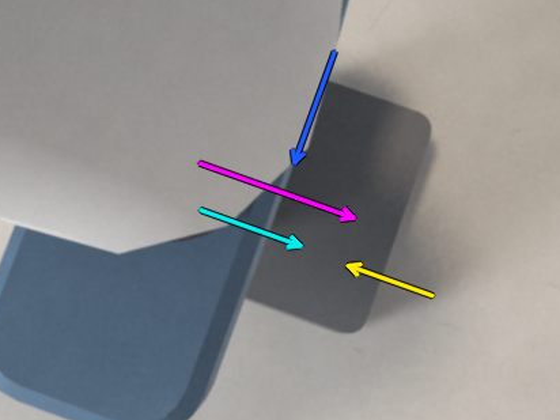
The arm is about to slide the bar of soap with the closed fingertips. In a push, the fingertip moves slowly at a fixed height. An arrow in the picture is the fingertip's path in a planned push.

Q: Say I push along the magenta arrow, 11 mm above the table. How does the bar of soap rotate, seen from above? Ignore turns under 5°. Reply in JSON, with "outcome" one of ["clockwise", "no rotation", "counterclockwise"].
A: {"outcome": "no rotation"}
